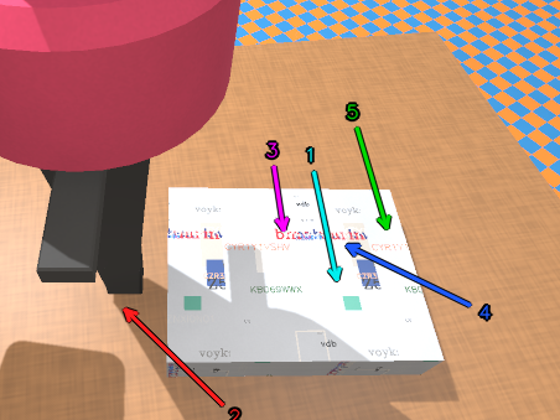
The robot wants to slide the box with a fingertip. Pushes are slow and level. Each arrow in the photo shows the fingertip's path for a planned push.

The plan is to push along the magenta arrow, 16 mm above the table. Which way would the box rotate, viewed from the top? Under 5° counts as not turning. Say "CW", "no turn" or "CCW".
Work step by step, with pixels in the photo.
The push goes from (274, 167) to (283, 229).
In the photo, it goes mostly down.
The center of mass is at (287, 275). Projected to the push's height, it's at (289, 270).
The push's line passes through the center of mass.
Pushing down, through the center of mass, slides it with almost no turn.
Answer: no turn
